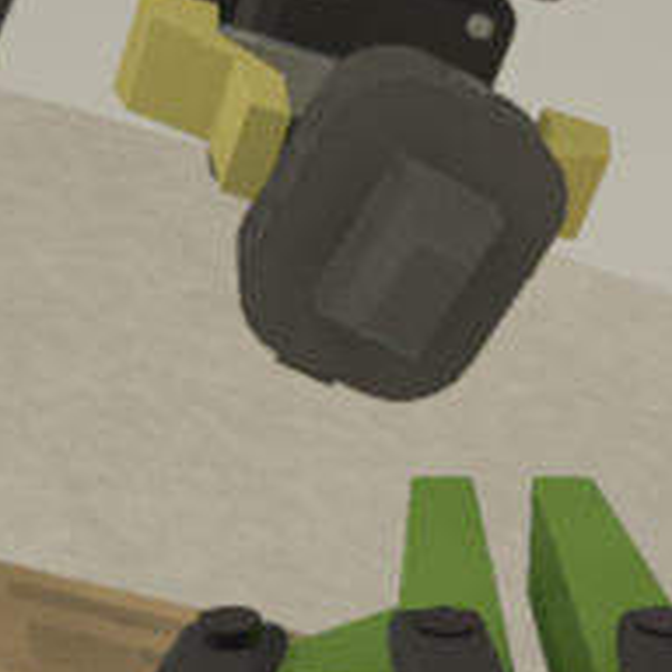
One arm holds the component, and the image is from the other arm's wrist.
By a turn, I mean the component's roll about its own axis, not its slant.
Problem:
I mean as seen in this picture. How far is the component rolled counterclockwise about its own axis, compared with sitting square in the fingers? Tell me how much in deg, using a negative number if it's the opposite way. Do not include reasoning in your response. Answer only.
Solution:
-11
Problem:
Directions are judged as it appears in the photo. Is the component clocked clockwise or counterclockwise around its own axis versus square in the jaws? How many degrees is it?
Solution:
11° clockwise
